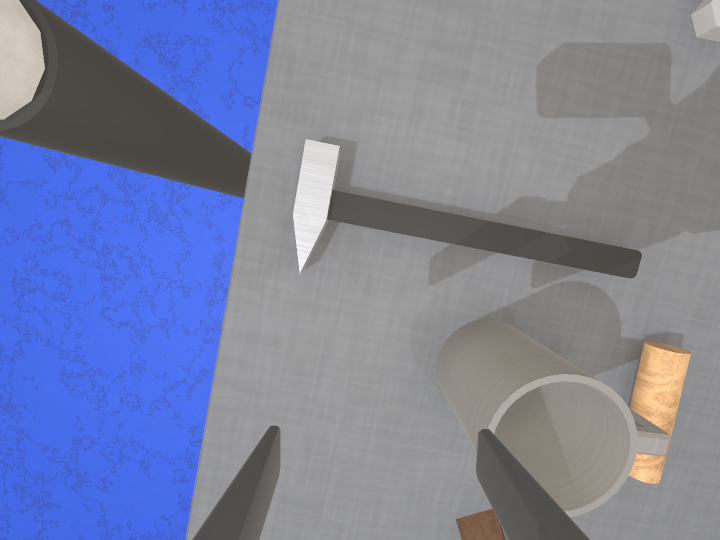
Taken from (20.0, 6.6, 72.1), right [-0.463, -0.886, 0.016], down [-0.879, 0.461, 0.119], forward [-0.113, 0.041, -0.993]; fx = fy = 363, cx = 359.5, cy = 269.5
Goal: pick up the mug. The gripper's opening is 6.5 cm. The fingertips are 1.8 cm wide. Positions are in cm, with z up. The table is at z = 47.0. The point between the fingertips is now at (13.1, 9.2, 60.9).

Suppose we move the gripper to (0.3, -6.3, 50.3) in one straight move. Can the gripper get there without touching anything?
No.

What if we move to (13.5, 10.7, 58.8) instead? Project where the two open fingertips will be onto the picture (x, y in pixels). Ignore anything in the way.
(254, 424) and (422, 426)

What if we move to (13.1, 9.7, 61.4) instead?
(266, 462) and (470, 465)

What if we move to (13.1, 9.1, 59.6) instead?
(291, 424) and (468, 427)

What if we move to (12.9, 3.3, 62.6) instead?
(462, 397) and (694, 401)
